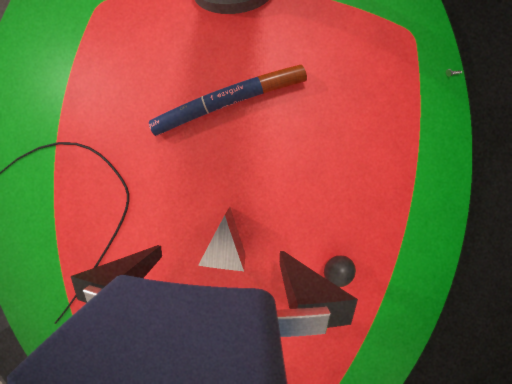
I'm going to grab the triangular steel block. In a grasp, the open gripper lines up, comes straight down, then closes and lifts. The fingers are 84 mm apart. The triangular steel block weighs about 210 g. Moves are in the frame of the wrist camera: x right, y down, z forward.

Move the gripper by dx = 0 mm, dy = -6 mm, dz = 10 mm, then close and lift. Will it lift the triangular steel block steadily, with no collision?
No.

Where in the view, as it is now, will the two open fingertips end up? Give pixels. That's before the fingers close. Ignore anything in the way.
(166, 239) and (278, 244)

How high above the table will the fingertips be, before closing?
39 mm

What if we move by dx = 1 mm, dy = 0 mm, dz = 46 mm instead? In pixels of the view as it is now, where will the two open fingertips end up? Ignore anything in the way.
(182, 238) and (275, 241)

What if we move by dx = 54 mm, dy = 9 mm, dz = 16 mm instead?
(237, 259) and (343, 258)
